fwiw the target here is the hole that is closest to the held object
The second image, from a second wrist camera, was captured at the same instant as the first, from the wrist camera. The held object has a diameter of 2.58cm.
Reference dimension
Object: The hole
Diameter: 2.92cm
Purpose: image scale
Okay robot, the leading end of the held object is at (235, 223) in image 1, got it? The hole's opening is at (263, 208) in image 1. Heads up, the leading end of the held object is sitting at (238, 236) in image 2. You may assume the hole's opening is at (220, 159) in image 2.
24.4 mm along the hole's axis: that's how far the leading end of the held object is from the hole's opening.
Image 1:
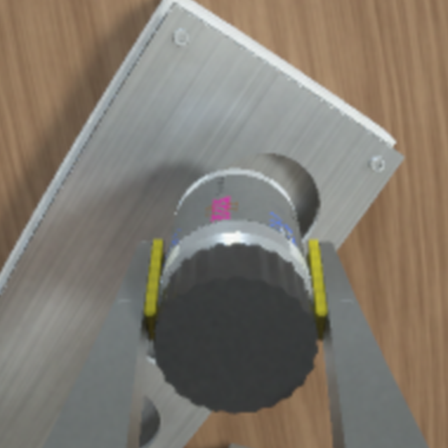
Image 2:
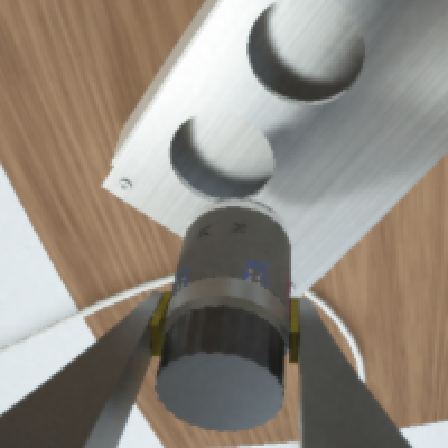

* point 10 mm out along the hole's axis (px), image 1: (269, 224)
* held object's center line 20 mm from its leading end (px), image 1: (235, 264)
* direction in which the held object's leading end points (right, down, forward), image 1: [0.00, -0.33, 0.94]
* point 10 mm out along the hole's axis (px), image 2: (212, 179)
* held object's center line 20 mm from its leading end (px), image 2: (231, 292)
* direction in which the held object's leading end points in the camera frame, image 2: [0.01, -0.51, 0.86]
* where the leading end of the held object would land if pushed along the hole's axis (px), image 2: (254, 182)
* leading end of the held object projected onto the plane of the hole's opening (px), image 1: (225, 185)

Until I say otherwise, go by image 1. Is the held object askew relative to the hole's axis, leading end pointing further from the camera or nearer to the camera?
further

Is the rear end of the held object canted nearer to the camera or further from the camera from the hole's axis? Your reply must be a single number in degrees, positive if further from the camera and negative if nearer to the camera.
-2

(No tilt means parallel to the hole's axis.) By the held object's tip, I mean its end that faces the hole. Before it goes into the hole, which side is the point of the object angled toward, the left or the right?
It's angled toward the right.

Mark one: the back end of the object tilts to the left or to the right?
left

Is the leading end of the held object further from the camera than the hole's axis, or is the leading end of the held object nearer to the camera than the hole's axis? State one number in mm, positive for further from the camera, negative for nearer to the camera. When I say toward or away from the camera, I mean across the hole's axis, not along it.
-8.9

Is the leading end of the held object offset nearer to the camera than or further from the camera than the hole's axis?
nearer

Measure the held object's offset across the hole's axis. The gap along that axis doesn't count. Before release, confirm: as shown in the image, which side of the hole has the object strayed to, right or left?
Left

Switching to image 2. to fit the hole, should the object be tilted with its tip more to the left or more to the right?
right
